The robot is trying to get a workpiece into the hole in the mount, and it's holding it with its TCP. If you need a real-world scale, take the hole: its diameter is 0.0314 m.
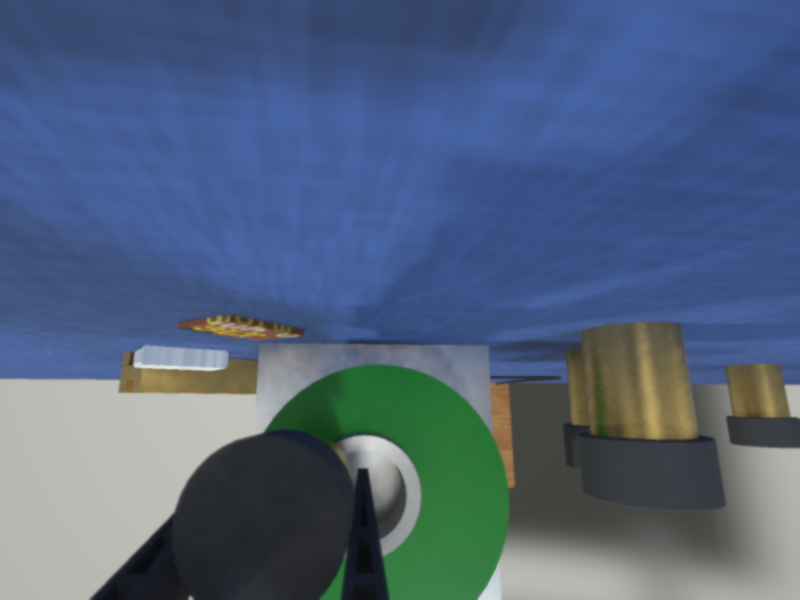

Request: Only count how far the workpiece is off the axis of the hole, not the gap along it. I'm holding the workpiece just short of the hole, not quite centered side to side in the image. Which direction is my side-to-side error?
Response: Leftward.
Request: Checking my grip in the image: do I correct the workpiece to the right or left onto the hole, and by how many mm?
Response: Right, 19.7 mm
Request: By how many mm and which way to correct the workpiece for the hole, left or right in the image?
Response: 19.7 mm right
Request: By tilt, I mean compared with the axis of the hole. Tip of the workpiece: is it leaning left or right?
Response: Right.
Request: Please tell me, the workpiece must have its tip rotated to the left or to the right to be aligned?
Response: To the left.
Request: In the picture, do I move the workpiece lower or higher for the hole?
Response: Move it lower in the picture.
